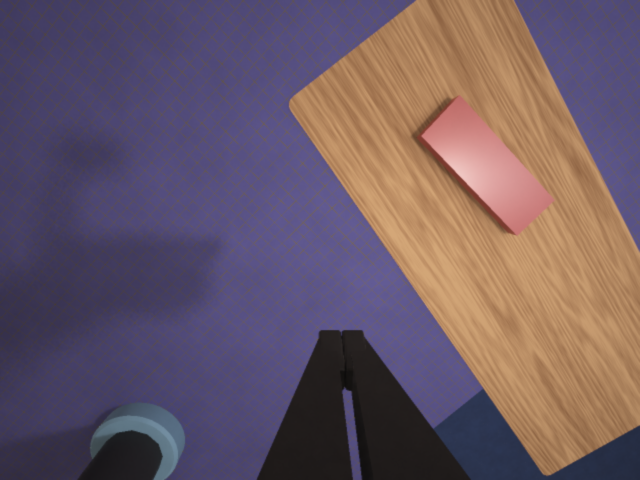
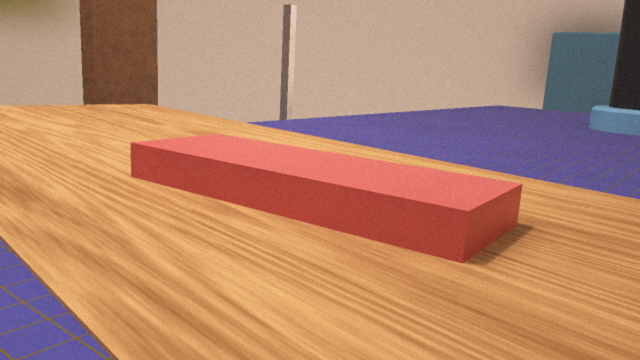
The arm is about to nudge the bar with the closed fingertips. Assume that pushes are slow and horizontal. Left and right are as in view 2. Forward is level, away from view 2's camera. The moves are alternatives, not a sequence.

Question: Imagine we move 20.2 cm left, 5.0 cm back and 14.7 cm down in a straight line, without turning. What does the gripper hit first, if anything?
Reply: Nothing

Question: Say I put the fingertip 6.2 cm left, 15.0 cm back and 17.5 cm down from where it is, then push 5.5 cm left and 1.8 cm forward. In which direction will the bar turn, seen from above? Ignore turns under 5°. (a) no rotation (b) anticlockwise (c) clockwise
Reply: c

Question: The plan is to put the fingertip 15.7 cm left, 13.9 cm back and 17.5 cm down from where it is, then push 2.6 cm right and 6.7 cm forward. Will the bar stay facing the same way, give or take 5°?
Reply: No
